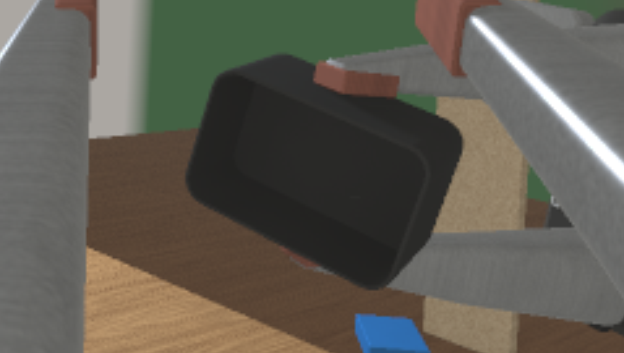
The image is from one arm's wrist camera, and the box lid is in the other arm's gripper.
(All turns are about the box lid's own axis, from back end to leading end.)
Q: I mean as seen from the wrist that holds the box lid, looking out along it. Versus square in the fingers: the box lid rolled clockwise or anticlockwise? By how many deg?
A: Anticlockwise, 8.3 degrees
